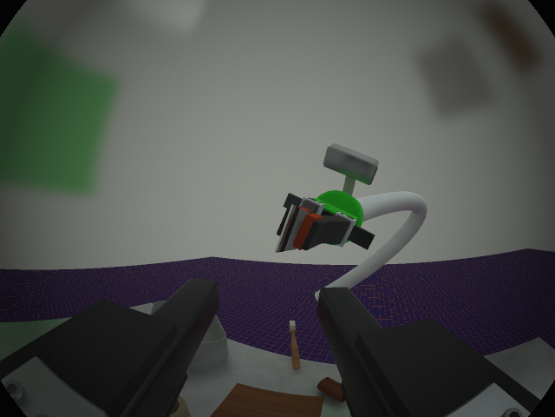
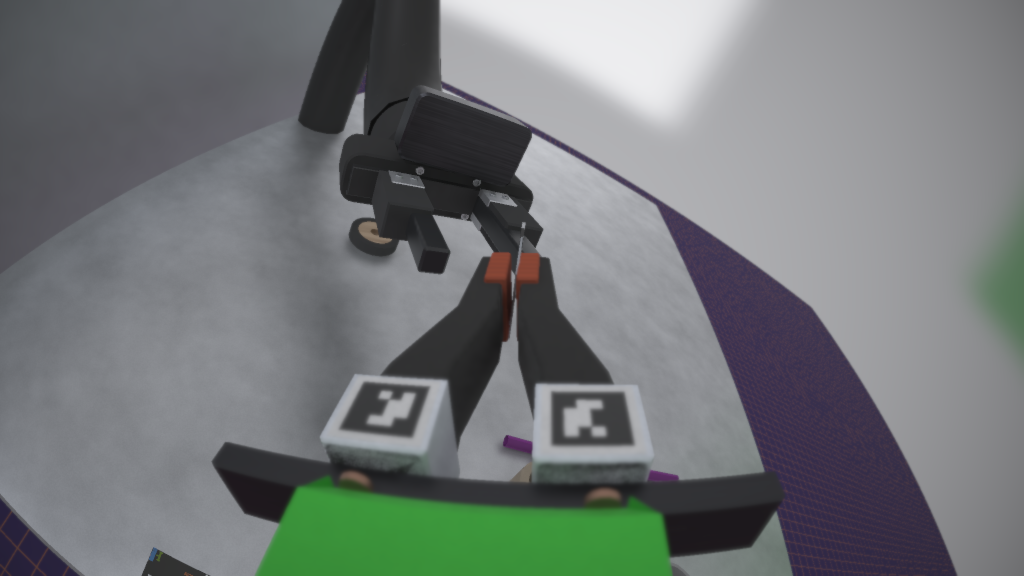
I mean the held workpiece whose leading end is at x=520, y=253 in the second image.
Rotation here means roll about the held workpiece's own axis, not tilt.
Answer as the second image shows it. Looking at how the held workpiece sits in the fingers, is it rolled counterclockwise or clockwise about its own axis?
clockwise
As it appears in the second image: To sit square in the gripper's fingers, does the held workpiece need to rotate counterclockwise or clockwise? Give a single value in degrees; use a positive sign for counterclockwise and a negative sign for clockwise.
+7
